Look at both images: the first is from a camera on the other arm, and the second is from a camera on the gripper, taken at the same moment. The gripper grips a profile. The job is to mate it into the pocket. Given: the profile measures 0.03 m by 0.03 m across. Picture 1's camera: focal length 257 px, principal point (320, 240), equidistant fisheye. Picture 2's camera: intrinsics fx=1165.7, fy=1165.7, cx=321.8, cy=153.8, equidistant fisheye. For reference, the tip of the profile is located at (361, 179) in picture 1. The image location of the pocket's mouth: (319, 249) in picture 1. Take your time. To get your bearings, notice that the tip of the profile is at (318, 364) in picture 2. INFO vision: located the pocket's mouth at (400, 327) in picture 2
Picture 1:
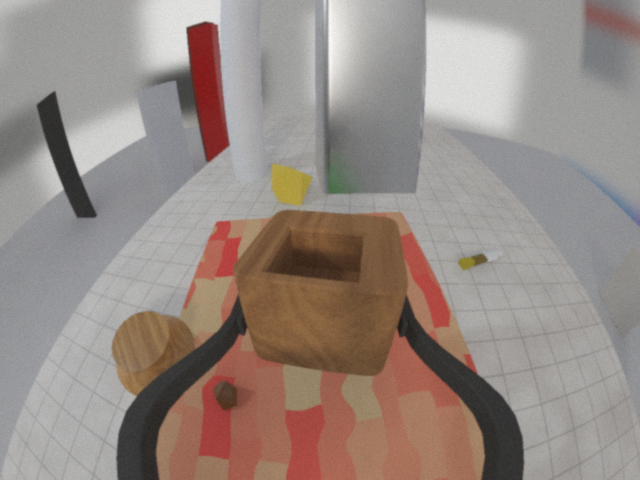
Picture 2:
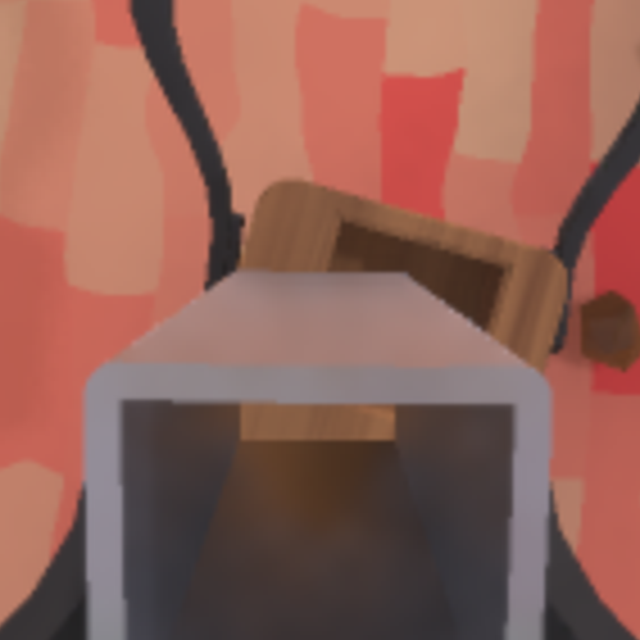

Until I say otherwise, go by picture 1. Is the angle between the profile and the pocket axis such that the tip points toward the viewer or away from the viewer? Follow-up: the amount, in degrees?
0 deg
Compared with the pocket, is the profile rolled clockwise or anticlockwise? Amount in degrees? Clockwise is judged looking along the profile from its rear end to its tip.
anticlockwise, 15 deg
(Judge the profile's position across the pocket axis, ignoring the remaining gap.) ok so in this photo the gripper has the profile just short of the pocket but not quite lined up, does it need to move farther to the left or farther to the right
farther to the left
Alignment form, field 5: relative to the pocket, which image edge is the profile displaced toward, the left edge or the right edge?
Right edge
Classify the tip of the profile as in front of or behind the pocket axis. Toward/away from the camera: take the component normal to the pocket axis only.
behind
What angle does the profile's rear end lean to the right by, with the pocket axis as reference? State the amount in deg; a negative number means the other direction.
0
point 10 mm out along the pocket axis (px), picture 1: (319, 225)
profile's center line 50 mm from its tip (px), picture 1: (365, 36)
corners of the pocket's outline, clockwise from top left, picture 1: (290, 227), (363, 233), (360, 280), (264, 269)
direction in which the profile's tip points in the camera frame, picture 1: [0.00, 0.87, 0.49]
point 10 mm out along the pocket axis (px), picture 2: (404, 332)
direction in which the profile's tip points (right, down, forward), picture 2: [0.00, 0.05, 1.00]
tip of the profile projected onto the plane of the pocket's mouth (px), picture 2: (318, 346)
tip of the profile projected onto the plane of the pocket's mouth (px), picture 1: (356, 243)
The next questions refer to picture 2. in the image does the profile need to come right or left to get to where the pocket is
right
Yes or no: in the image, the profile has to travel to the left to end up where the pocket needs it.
No
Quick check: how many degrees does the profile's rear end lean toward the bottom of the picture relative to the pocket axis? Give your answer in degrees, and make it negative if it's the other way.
0
